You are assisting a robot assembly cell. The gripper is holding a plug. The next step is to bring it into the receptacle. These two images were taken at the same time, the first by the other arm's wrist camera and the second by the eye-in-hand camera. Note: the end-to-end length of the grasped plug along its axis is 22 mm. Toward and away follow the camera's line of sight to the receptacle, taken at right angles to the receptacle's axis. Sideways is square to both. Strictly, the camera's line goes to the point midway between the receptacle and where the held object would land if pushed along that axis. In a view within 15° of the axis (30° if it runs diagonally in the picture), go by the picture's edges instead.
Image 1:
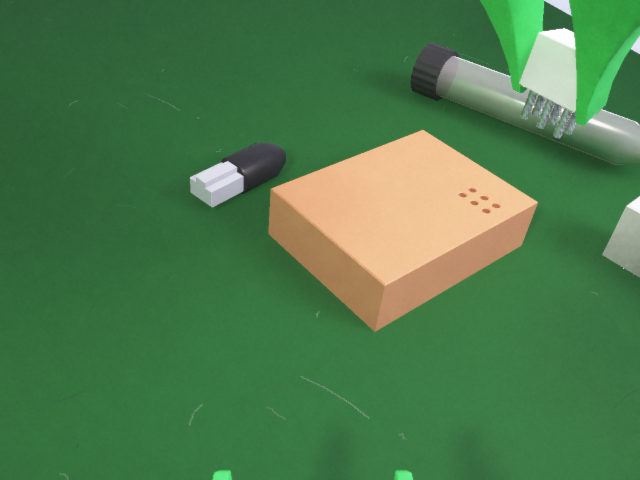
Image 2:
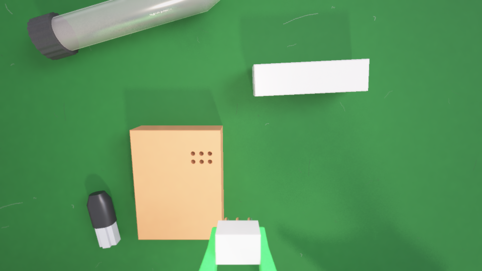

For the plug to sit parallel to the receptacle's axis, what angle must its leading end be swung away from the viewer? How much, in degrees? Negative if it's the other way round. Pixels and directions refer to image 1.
5
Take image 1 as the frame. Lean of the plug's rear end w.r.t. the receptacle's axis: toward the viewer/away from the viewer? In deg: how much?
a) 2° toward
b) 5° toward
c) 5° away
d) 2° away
c
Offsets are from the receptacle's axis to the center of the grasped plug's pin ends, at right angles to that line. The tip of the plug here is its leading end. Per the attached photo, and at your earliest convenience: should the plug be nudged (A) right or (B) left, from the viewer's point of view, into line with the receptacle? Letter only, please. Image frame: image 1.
B
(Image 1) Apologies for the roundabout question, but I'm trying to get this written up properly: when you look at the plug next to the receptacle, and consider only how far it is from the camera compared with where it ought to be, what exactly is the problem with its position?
It's too close to the camera
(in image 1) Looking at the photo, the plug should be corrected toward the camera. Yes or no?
No
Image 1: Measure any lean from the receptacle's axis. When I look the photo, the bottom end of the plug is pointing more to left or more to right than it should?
left
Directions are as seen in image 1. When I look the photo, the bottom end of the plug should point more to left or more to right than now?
right
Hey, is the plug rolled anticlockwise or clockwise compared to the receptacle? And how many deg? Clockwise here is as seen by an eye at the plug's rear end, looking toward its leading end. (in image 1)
0°
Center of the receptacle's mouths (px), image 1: (479, 199)
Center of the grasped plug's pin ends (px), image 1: (545, 125)
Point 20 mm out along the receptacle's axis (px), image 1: (495, 148)
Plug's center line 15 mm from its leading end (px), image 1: (569, 69)
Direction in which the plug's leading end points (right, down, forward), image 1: [-0.18, 0.79, 0.58]
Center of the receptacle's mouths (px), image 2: (201, 157)
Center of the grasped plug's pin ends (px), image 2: (238, 225)
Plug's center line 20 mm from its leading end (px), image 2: (237, 247)
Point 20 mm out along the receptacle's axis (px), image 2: (195, 168)
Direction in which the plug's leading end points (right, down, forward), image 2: [-0.01, -0.08, 1.00]
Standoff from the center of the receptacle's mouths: 45.3 mm
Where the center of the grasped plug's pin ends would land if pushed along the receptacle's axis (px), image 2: (239, 186)
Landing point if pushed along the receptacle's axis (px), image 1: (497, 258)
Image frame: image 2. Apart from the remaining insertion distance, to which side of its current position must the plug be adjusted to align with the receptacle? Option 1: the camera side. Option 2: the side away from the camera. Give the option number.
1
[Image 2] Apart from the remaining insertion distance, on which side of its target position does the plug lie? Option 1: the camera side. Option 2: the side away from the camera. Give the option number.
2
